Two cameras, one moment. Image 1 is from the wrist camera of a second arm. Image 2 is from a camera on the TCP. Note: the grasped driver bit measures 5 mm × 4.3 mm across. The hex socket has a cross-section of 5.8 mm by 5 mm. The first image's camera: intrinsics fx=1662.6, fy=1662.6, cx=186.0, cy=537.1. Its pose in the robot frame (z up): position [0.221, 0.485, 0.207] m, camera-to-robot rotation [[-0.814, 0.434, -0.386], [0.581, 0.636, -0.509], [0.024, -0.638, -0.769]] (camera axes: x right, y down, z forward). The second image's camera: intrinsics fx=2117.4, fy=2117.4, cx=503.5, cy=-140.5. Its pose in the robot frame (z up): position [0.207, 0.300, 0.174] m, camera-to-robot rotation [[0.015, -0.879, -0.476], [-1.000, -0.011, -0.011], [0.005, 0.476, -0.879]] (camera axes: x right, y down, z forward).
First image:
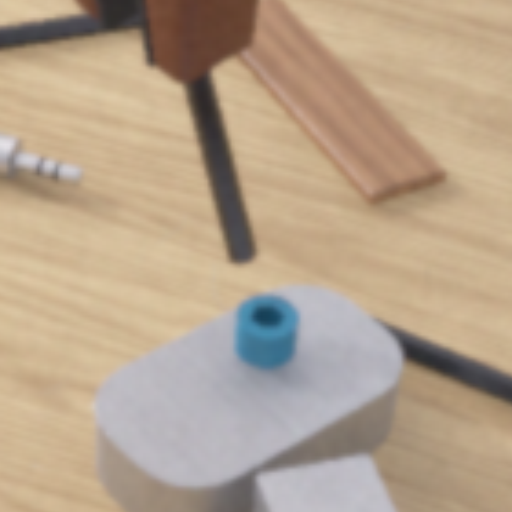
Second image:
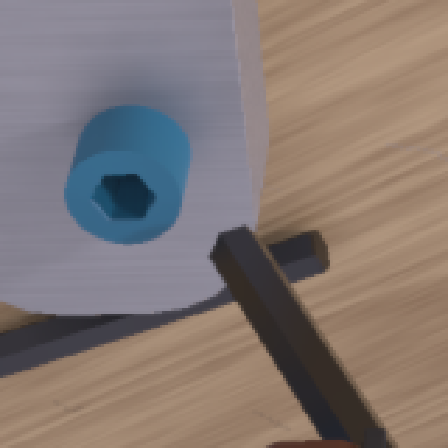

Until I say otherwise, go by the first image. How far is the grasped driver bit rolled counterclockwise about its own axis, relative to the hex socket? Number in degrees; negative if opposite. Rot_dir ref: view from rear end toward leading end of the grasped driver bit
0

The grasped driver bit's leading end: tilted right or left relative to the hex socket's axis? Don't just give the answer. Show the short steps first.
Leading end at (244, 260)
20 mm back along its center line: (214, 144)
If it were straight, that would be at (250, 161)
The difference has a component of 38.6 px left
At about 6.33 px/mm, that's 38.6 / 6.33 = 6.1 mm
Its rear end leans asin(6.1 / 20) = 18° that way, so its leading end points right
Answer: Right

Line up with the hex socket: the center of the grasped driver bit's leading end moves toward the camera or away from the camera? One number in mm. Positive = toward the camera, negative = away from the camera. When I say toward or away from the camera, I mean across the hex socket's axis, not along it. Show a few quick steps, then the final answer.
The first image: leading end at (244, 260), hex socket at (267, 316)
The second image: leading end at (233, 246), hex socket at (123, 198)
Let g be the gap along the axis, d the offset away from the first image's camera, and s the offset to the right in the first image
s ≈ -4.5 mm
In the first image it looks 8.8 mm out along the axis: 0.74 g + 0.68 d + 0.01 s = 8.8
In the second image it looks 10.4 mm across the axis (right is positive): 0.91 d - 0.42 s = 10.4
Solving: g = 3.4 mm, d = 9.4 mm
Answer: 9.4

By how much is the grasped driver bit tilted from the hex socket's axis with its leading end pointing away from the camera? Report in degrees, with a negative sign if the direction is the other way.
-21
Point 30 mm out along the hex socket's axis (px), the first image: (280, 167)
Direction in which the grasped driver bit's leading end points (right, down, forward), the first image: [0.26, 0.85, 0.46]
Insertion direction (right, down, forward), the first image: [-0.02, 0.64, 0.77]
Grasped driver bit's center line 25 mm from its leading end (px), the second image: (346, 421)
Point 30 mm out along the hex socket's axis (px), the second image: (63, 438)
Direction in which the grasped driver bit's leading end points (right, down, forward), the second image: [-0.46, -0.41, 0.79]
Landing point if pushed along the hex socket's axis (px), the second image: (237, 222)
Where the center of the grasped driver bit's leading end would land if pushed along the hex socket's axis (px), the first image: (243, 275)

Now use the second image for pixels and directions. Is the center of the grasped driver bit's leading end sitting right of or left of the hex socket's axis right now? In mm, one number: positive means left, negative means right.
-10.4

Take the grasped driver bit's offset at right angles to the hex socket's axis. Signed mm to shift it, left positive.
10.4 mm

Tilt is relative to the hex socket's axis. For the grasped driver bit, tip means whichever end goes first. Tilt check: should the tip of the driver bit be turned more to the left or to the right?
right
